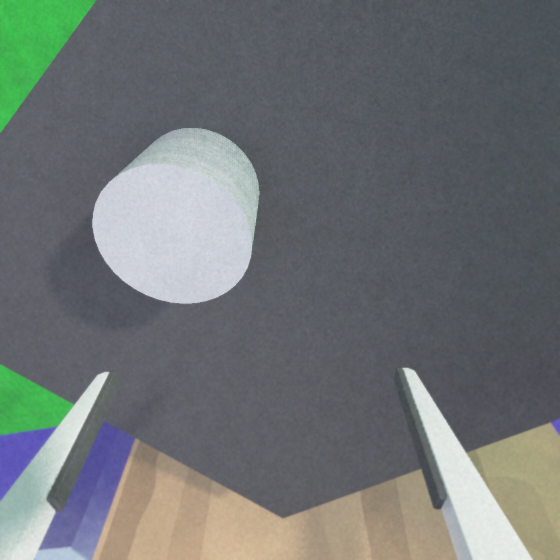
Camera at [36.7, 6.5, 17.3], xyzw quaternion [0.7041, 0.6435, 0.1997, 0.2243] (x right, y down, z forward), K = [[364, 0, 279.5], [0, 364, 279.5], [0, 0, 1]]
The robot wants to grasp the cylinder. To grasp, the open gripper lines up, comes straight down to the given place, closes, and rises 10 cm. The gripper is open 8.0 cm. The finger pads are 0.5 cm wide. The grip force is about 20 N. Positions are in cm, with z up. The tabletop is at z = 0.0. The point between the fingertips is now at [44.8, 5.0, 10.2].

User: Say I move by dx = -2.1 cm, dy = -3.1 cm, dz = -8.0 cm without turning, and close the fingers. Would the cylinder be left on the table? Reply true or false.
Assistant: false
